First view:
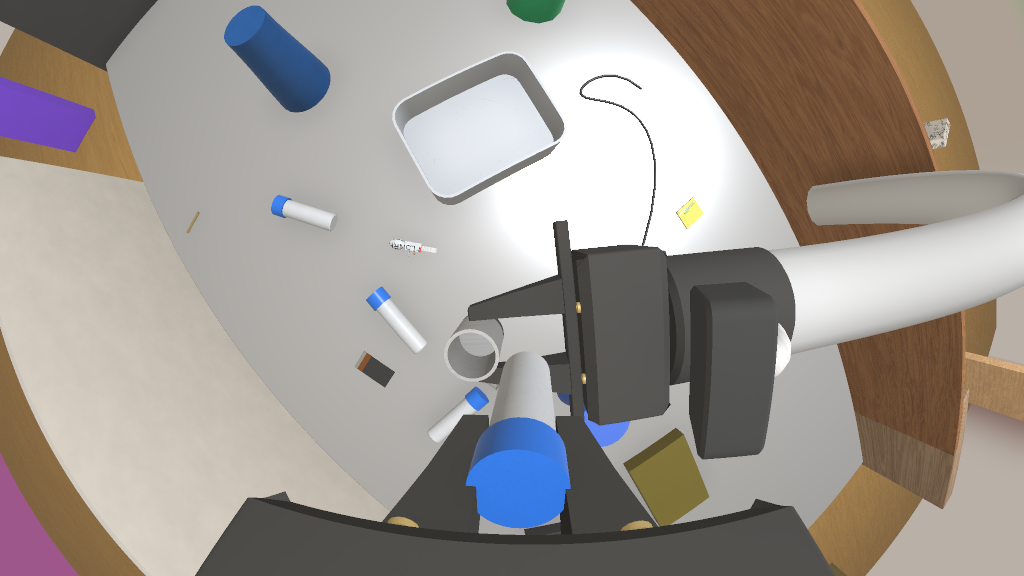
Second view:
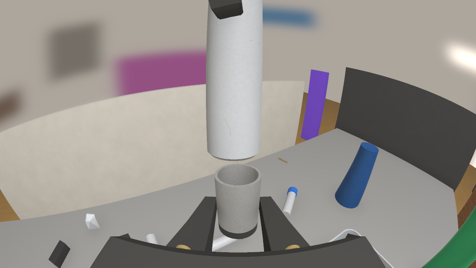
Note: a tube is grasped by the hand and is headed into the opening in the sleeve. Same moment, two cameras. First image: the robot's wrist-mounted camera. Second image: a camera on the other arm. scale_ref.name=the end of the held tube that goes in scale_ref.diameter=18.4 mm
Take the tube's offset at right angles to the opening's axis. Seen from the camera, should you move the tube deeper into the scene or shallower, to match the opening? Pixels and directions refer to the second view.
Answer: Deeper
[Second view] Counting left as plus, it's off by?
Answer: 2.0 mm
